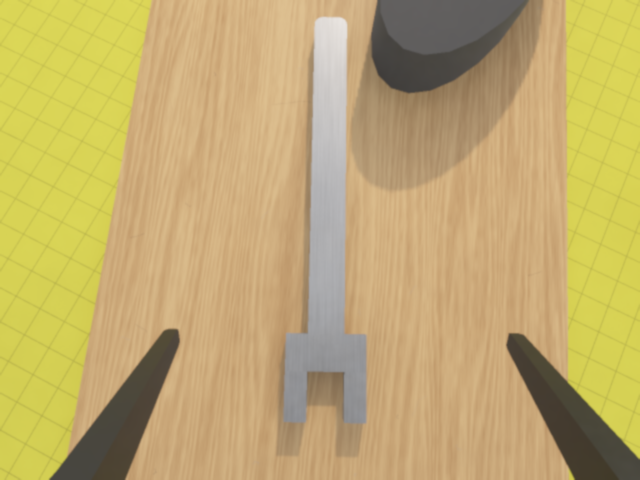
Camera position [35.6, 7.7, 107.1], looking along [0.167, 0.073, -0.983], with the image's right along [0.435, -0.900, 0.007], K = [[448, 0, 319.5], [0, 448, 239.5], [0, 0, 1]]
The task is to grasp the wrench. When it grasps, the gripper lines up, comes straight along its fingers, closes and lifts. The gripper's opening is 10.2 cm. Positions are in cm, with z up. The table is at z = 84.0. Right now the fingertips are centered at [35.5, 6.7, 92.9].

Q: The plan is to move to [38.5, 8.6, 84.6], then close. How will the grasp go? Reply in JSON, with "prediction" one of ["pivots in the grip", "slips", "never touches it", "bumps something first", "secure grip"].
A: {"prediction": "secure grip"}

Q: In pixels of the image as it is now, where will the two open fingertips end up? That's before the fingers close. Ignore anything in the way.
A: [223, 261] and [425, 263]

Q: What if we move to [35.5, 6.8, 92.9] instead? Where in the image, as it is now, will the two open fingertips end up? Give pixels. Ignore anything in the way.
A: [176, 333] and [504, 337]

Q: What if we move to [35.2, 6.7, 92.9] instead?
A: [174, 344] and [503, 348]
